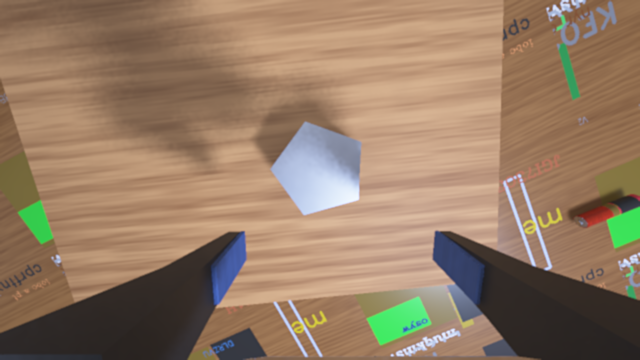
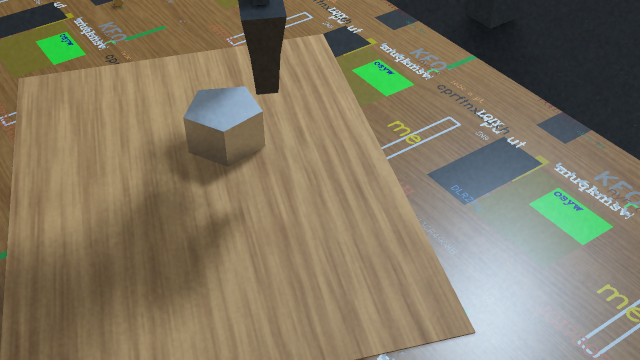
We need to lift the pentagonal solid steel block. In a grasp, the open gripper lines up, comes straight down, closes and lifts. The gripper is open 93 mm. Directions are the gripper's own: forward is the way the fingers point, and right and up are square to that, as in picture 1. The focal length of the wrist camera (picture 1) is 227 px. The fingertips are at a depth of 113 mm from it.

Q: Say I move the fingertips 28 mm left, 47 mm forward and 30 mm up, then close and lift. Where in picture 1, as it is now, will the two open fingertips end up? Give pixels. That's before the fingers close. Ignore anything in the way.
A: [225, 171] and [362, 171]

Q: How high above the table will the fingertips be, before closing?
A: 25 mm

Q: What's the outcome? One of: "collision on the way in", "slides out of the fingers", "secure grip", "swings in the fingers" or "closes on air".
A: secure grip

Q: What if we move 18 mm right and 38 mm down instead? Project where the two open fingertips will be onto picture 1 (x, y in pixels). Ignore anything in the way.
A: [283, 312] and [460, 312]

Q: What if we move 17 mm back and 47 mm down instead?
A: [239, 359] and [443, 359]

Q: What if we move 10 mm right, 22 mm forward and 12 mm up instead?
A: [273, 208] and [433, 208]

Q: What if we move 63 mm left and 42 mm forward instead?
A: [172, 217] and [309, 217]
